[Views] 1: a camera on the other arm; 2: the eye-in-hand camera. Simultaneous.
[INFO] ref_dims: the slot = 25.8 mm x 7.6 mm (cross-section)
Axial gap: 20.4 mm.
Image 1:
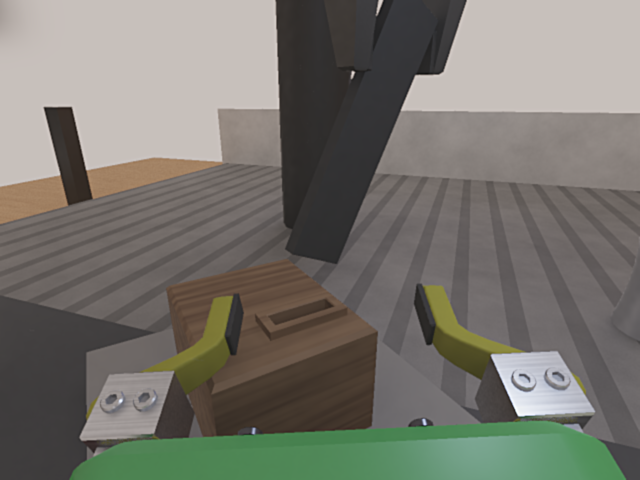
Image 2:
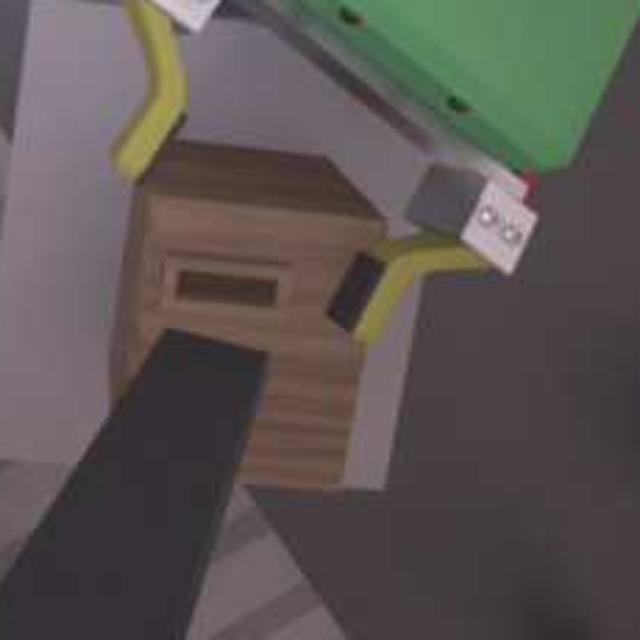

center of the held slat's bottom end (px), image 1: (311, 257)
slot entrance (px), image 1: (301, 310)
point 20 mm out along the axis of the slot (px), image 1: (300, 263)
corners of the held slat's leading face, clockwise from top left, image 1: (284, 249), (328, 259), (337, 264), (292, 254)
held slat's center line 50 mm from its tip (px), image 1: (362, 133)
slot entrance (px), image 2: (226, 290)
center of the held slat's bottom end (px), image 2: (215, 350)
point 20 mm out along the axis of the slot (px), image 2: (244, 341)
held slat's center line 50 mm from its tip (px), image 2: (129, 531)
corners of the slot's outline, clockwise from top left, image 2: (179, 270), (278, 281), (274, 309), (174, 299)
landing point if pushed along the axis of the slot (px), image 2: (201, 297)
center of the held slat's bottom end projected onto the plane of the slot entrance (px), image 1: (312, 303)

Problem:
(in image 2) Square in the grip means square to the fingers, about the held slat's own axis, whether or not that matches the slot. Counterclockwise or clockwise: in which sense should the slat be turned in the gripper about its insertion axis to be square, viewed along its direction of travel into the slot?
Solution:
Counterclockwise

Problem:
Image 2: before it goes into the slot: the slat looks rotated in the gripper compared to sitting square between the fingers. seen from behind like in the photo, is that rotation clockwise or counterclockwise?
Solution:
clockwise

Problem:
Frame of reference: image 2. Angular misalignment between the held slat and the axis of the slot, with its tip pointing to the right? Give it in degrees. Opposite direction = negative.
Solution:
23

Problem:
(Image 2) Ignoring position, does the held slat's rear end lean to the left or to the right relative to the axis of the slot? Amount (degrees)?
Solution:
left, 23°

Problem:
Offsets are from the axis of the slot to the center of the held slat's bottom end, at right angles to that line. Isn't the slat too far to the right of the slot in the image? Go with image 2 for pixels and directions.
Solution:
No

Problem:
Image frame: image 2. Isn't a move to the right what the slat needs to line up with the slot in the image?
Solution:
Yes

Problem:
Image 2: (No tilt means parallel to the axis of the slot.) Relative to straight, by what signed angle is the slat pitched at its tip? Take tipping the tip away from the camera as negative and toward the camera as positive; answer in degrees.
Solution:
-12°

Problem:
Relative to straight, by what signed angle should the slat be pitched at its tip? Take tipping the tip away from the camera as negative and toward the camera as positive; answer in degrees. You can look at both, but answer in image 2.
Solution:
+12°

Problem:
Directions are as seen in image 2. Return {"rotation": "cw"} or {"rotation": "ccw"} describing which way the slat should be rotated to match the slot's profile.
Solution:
{"rotation": "cw"}

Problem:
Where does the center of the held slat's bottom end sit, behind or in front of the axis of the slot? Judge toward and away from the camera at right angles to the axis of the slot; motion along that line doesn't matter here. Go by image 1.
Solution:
behind

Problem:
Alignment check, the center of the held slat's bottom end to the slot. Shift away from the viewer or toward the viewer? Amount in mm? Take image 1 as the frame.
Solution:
toward, 5 mm
